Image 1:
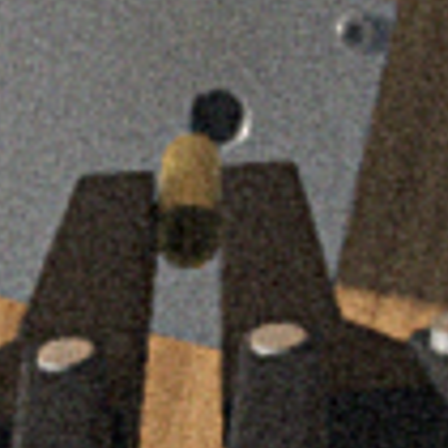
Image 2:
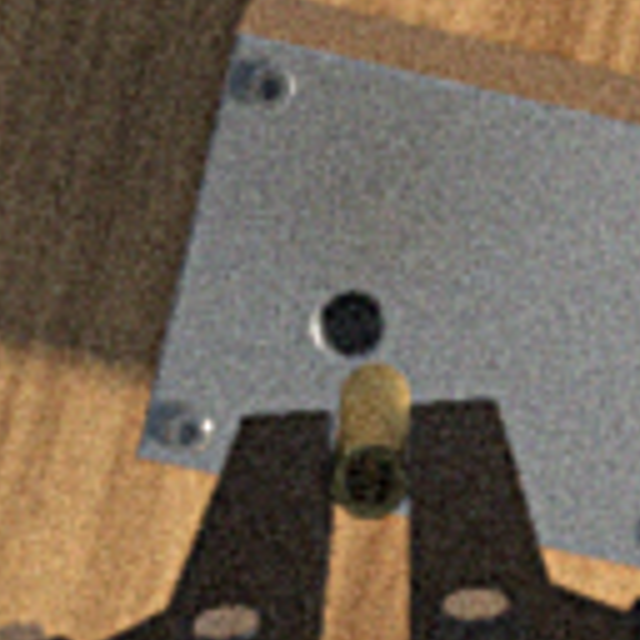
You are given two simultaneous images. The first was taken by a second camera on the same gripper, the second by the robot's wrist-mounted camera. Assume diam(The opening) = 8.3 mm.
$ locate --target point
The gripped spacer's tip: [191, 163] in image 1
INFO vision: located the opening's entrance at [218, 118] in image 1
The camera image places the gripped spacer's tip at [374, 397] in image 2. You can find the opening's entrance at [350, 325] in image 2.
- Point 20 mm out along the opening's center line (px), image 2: [347, 386]
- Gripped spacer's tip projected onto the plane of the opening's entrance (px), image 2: [374, 327]
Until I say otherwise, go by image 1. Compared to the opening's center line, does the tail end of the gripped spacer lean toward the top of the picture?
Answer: No
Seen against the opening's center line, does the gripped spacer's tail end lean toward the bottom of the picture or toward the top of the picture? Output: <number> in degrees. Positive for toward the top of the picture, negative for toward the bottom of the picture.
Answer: -2
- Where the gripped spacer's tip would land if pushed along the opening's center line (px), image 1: [197, 116]
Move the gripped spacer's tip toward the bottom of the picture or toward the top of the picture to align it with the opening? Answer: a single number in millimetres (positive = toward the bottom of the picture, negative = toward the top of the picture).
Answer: +0.3
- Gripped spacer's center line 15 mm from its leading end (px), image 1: [189, 206]
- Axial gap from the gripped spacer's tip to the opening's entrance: 22.6 mm
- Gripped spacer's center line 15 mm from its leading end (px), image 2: [372, 447]
